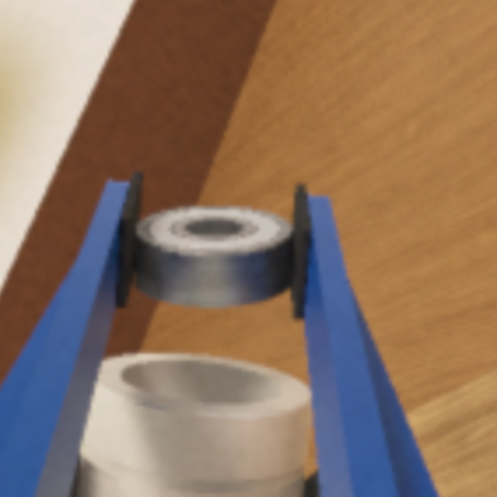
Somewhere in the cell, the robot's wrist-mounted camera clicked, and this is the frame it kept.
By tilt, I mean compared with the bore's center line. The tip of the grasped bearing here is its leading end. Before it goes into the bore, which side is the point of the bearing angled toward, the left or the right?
It's angled toward the right.
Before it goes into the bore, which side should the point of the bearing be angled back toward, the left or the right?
It should be angled back toward the left.
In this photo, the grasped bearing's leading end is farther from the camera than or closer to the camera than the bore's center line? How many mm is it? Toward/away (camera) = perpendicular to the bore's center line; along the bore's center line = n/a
0 mm
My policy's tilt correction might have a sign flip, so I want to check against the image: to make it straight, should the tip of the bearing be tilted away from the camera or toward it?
The tip should be tilted toward the camera.
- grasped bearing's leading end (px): (214, 279)
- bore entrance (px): (201, 380)
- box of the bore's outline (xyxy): [120, 360, 282, 404]
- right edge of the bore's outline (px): (282, 389)
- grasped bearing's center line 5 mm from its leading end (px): (214, 241)
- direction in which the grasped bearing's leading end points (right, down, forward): [-0.01, 0.98, 0.18]
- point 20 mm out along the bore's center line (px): (218, 226)
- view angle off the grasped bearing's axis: 71°
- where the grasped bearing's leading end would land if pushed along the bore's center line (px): (202, 381)
